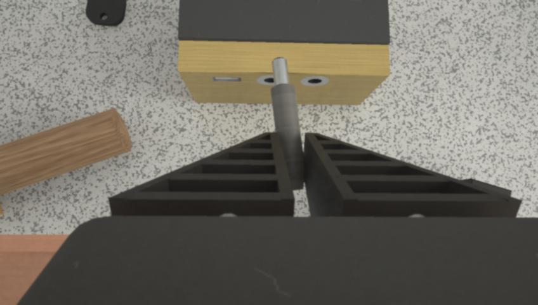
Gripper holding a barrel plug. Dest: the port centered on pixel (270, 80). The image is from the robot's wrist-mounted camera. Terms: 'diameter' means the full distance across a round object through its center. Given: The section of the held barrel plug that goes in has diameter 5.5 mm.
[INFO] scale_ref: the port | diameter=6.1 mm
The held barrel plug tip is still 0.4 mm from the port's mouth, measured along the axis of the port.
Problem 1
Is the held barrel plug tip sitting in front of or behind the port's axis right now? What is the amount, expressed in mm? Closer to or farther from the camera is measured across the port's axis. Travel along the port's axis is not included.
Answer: in front, 23 mm
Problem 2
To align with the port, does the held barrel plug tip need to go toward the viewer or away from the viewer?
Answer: away
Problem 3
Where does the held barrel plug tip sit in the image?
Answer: (278, 59)
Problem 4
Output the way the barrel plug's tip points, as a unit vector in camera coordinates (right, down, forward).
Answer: [-0.11, -0.98, 0.15]
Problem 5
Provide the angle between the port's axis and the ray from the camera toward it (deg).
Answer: 69.9°
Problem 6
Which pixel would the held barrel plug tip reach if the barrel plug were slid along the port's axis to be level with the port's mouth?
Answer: (278, 58)
